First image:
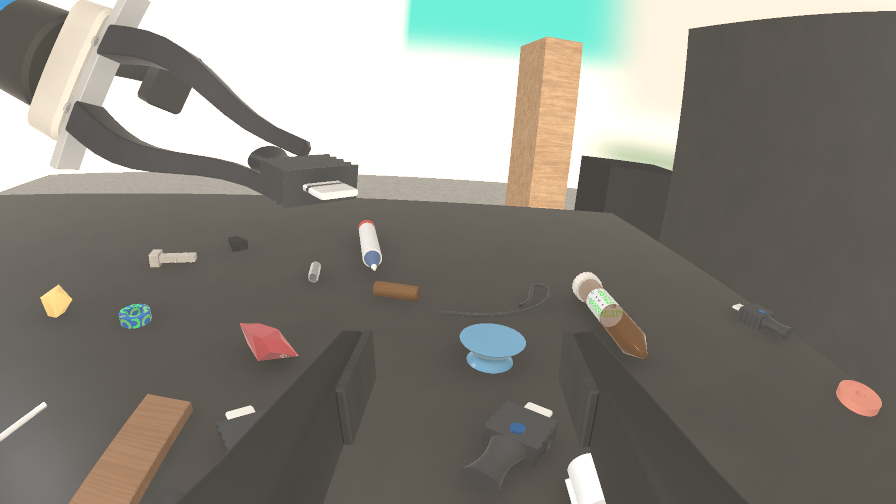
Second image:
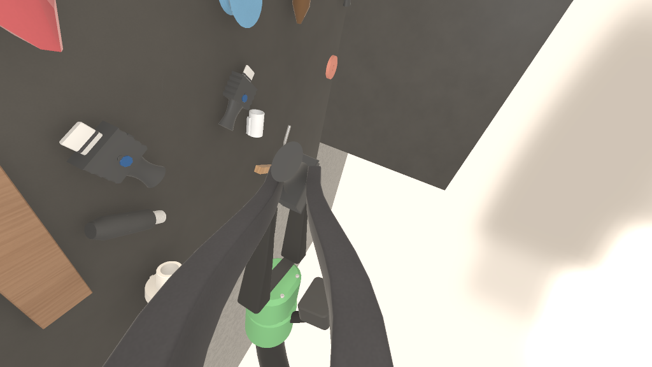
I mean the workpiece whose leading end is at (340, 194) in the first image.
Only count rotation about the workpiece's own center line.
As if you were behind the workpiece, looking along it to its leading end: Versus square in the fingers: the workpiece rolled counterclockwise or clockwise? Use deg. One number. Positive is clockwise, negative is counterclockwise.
24

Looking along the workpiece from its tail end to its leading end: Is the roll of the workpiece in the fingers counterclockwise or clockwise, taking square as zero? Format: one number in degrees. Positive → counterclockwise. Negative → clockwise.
-24

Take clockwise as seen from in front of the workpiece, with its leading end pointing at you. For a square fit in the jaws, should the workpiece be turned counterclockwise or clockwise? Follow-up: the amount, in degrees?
Clockwise, 24°
